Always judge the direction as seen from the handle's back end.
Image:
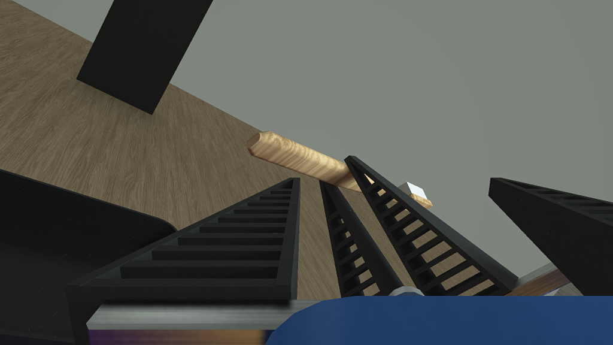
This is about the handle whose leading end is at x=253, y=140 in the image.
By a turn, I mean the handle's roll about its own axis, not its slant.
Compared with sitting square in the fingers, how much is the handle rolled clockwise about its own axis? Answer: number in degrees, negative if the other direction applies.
-5
